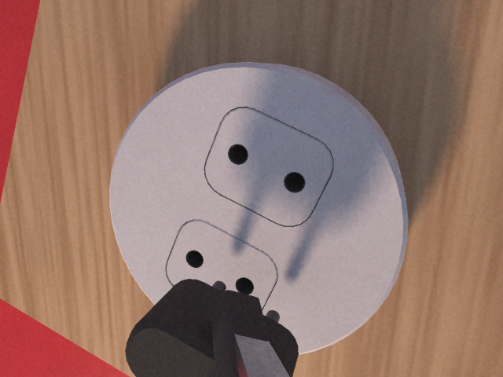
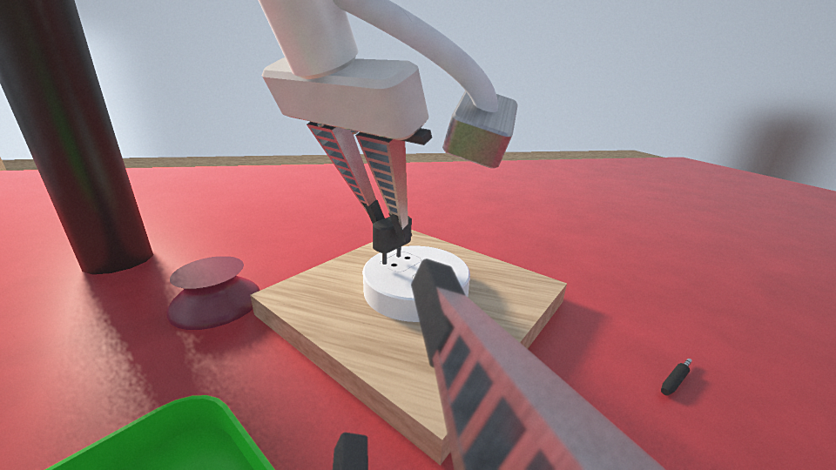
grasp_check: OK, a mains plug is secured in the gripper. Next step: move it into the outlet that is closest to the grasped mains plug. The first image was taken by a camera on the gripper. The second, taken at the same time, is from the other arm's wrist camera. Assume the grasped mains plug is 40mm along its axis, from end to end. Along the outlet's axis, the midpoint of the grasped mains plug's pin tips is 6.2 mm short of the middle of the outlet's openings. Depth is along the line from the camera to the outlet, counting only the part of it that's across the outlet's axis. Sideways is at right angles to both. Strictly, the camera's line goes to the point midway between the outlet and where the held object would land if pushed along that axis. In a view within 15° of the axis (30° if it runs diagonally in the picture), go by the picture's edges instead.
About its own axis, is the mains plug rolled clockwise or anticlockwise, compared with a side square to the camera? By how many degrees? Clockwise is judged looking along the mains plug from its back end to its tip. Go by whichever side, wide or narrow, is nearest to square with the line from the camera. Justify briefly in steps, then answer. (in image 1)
Across its tip, its midline runs from (214, 283) to (279, 318)
Square to the camera, that would run from (215, 281) to (278, 320)
So it's rolled about 3° anticlockwise
Answer: 3 degrees anticlockwise
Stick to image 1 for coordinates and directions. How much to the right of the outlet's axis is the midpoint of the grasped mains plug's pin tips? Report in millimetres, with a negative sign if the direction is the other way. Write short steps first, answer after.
Tip at (246, 300), outlet at (219, 272)
Gap along the axis ≈ 6.2 mm
Pushed straight in, it lands at (251, 291)
Its miss has a component of 37.5 px to the right
Scale that way ≈ 3.04 px/mm
Offset = 37.5 / 3.04 = 12.3 mm
Answer: 12.3
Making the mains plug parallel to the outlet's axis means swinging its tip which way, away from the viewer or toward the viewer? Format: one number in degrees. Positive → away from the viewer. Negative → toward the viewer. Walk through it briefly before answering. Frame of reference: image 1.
Tip at (246, 300)
30 mm back along its center line: (213, 358)
If it were straight, that would be at (211, 361)
The difference has a component of 3.9 px toward the viewer
At about 3.14 px/mm, that's 3.9 / 3.14 = 1.2 mm
Its back end leans asin(1.2 / 30) = 2° that way, so its tip points away from the viewer
Answer: -2
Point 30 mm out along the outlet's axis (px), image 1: (180, 322)
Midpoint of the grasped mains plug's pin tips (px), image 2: (391, 260)
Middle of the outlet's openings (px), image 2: (400, 261)
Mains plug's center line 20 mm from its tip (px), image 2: (392, 240)
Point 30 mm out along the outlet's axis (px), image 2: (401, 232)
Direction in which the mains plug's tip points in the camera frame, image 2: [-0.06, 0.90, 0.43]
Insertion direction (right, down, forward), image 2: [-0.02, 0.91, 0.41]
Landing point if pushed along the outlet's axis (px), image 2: (391, 266)
